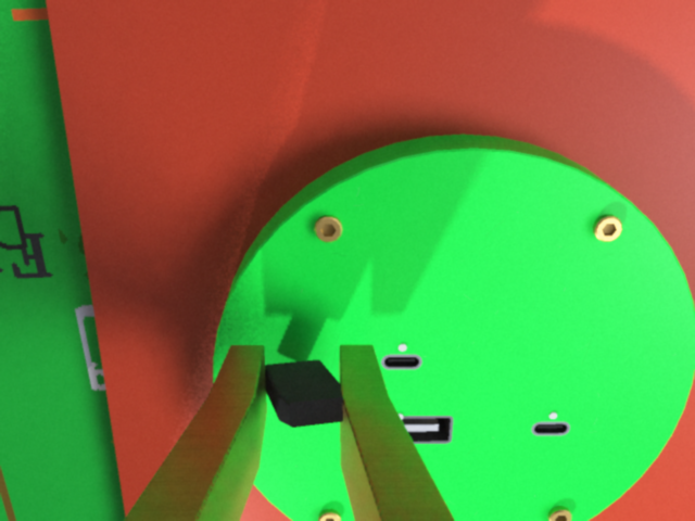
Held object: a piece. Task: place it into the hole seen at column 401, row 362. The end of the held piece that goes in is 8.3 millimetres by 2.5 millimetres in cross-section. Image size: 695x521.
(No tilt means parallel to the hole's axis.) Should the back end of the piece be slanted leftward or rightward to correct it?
It should be slanted leftward.

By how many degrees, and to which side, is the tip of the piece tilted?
13° to the left

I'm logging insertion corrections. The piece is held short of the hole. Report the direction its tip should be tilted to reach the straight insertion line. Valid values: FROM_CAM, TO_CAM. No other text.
TO_CAM

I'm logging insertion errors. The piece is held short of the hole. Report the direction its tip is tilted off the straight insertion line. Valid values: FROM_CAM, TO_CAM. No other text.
FROM_CAM

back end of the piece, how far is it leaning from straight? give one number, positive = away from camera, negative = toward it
-17°

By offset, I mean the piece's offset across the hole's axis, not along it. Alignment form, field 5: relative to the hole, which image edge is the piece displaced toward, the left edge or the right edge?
Left edge

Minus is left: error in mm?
-28 mm
